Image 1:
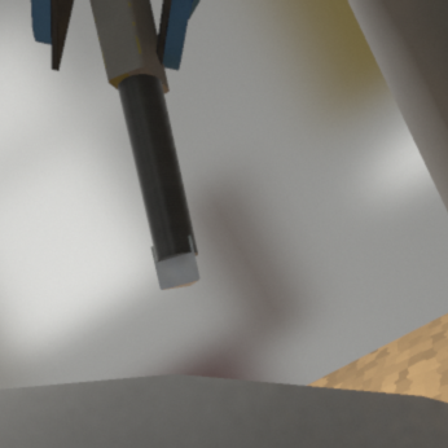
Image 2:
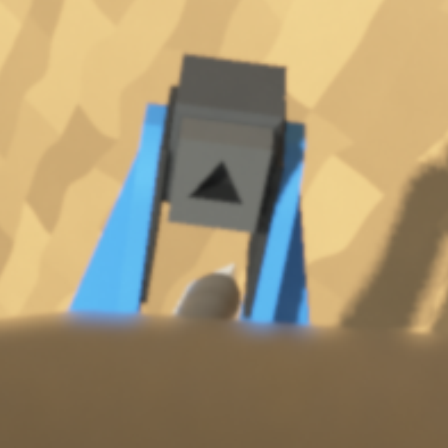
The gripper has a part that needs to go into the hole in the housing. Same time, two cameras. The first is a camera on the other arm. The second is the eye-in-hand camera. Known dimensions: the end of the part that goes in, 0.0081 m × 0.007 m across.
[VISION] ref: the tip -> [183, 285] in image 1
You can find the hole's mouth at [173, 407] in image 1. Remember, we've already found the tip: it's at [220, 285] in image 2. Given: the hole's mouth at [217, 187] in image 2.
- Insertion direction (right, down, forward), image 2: [0.15, -0.73, 0.67]
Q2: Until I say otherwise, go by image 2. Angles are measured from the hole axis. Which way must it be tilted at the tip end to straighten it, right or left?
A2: left
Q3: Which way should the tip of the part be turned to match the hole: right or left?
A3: Left
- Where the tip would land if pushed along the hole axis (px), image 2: [230, 190]
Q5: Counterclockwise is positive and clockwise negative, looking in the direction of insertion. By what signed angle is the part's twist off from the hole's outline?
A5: -18°
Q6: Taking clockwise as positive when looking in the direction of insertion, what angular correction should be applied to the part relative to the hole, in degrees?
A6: -18°
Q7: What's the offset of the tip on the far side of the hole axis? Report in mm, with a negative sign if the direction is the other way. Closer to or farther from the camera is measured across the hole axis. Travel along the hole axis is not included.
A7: 0.4
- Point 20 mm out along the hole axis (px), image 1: [173, 304]
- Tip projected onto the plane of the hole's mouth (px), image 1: [183, 408]
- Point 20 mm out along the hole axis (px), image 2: [209, 266]
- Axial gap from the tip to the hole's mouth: 23.6 mm
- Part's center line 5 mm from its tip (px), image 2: [211, 304]
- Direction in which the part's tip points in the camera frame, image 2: [0.37, -0.64, 0.67]
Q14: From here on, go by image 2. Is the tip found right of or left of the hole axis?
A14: Right
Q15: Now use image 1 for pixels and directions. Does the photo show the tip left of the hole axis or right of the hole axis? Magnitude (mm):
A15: Right, 2.0 mm
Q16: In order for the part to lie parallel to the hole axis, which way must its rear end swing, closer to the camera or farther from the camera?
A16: Closer
